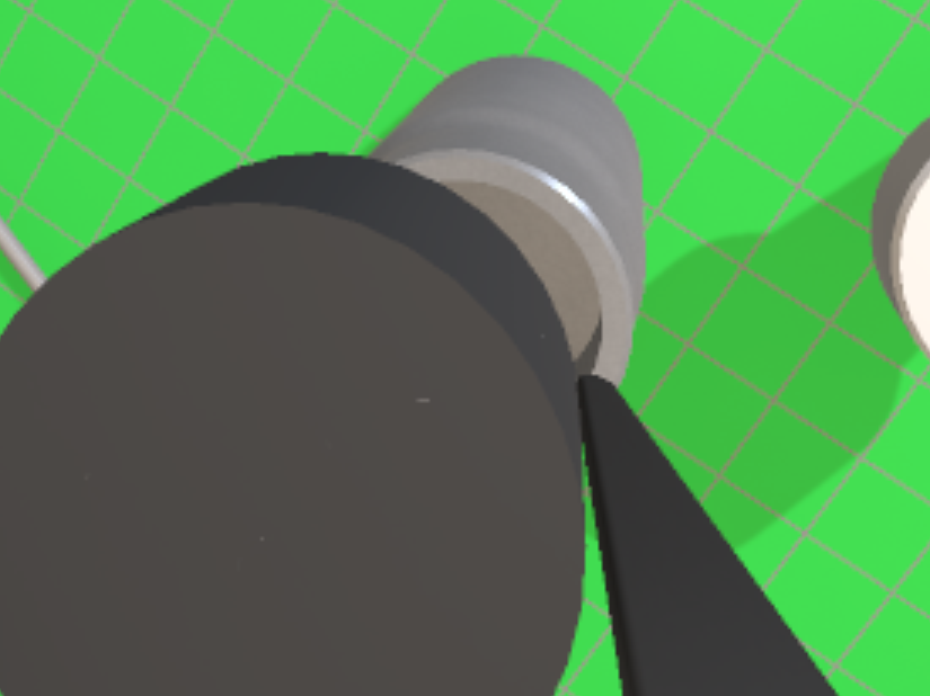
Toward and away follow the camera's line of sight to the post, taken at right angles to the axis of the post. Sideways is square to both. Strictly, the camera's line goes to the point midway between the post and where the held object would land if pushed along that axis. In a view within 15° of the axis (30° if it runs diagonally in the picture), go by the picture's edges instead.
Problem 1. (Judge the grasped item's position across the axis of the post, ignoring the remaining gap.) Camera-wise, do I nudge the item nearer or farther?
farther
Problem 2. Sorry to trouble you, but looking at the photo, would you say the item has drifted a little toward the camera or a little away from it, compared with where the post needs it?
toward
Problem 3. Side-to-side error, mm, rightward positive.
-9.2 mm
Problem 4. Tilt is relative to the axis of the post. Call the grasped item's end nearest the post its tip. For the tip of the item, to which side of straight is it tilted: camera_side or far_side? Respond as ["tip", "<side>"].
["tip", "far_side"]
